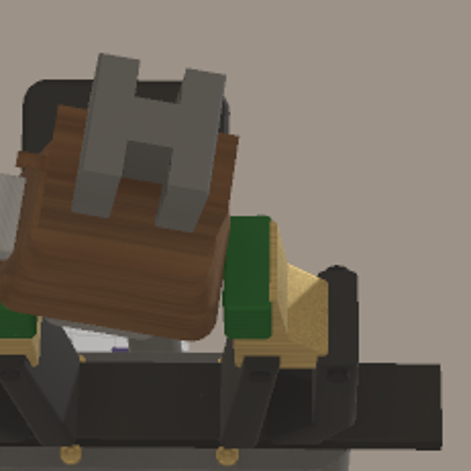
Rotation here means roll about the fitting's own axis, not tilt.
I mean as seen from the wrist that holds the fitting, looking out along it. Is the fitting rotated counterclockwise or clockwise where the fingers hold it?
counterclockwise

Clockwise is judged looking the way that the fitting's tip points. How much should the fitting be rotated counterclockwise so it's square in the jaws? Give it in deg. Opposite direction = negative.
-7.5
